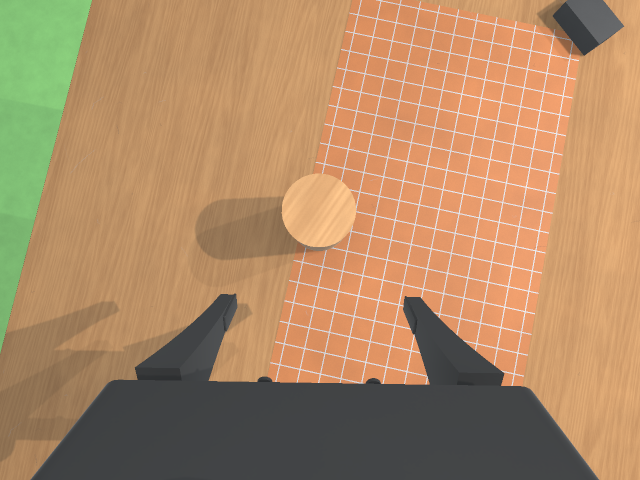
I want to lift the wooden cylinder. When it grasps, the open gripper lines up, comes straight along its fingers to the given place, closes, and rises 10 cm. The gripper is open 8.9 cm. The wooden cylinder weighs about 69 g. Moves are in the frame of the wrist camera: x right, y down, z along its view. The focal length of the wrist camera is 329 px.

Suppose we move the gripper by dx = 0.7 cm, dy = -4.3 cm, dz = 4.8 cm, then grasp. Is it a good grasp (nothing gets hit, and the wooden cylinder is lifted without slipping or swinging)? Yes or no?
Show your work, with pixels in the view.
Open fingertips: [265, 223] and [396, 225]
Their height above the table: 5.0 cm
Way in: clear.
The fingers overlap it by 2.0 cm from their tips.
Width at the pads: 4.5 cm
Once gripped, the pads press on it about 10° from head-on.
Weight: about 69 g
Center of mass: [319, 217]
The pads can hold that.
Answer: Yes

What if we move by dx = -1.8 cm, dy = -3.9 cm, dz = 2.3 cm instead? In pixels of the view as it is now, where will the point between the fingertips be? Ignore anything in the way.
[289, 229]

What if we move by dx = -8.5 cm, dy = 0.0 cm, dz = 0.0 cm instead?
[160, 301]

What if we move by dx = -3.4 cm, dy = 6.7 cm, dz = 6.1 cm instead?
[273, 378]

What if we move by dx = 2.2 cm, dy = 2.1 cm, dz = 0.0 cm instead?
[361, 341]
